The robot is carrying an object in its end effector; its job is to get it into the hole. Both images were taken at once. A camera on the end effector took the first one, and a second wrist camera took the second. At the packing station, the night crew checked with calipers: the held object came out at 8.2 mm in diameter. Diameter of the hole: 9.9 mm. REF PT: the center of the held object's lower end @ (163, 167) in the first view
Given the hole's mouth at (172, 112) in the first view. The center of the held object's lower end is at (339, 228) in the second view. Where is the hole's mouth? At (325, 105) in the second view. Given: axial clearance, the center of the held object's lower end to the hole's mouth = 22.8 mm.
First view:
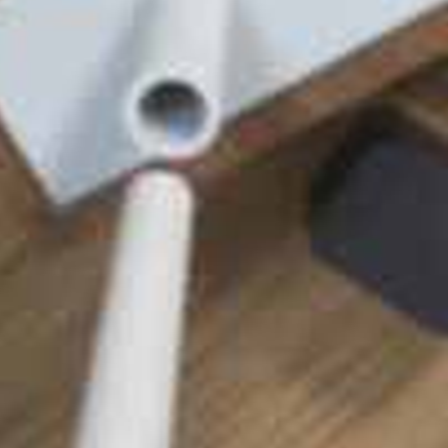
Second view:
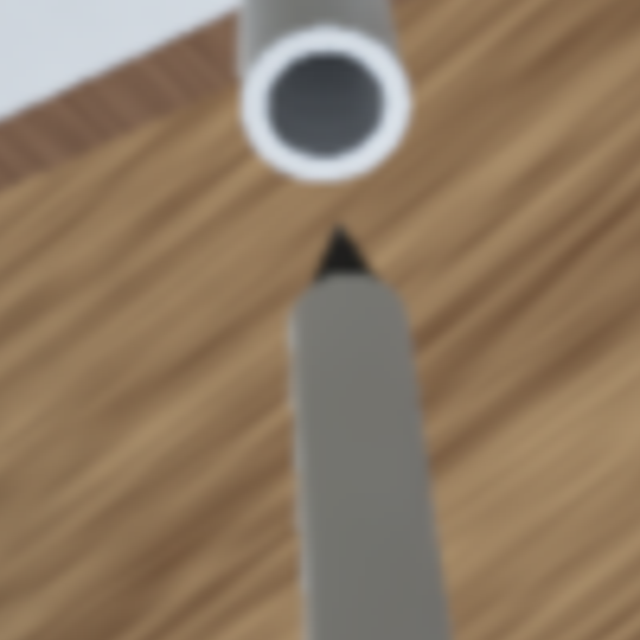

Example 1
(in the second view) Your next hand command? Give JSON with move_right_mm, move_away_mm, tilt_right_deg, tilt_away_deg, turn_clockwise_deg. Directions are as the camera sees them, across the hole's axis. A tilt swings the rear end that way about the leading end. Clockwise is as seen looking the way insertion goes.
{"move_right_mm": 0.1, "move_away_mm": -0.4, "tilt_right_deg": 1, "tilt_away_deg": -2, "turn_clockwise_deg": 0}
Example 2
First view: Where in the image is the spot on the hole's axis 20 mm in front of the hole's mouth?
(164, 162)
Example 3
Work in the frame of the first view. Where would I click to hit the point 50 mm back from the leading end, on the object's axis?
(140, 318)
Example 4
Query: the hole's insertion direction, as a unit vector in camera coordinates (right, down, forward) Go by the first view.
[-0.03, -0.19, 0.98]
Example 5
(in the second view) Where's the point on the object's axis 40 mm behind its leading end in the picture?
(368, 532)
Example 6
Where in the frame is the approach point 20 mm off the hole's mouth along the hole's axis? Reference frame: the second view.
(337, 208)
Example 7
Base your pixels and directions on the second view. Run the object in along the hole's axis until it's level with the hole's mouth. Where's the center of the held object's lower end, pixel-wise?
(325, 109)
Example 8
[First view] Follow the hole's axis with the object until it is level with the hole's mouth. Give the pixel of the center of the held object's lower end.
(172, 110)
